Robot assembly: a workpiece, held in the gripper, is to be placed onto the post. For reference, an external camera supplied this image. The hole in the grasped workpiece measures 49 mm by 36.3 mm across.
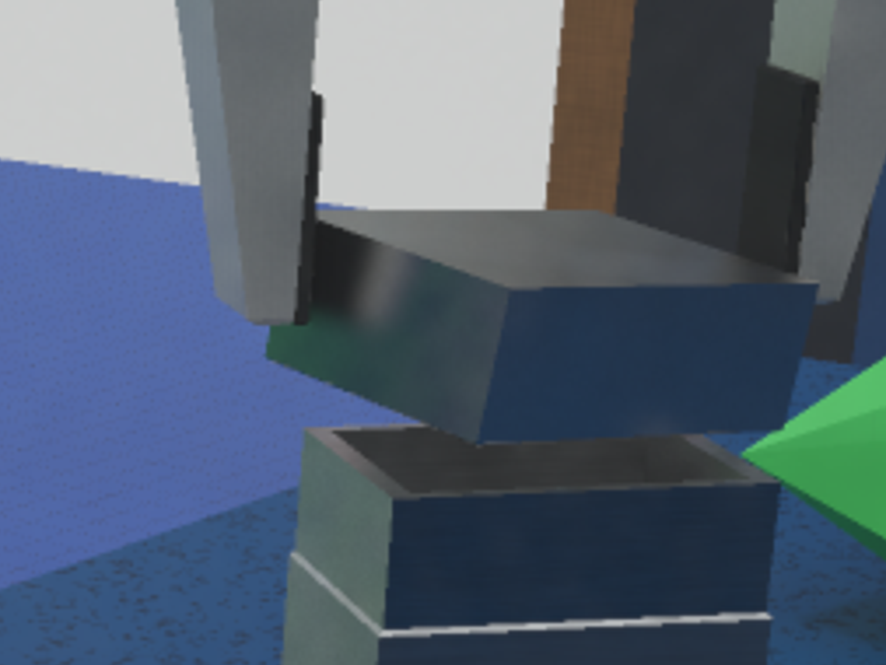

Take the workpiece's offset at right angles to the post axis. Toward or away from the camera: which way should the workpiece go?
Toward the camera

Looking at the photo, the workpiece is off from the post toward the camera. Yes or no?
No

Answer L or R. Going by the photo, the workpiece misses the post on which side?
L

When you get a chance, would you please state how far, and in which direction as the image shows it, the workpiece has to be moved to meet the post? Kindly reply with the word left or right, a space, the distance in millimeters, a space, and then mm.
right 2.2 mm

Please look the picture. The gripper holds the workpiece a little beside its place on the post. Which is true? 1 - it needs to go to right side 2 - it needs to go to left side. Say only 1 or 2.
1

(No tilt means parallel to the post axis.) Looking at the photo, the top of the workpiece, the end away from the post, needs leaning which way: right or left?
left

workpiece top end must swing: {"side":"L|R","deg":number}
{"side":"L","deg":7}

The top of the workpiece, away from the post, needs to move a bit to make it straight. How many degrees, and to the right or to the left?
7° to the left
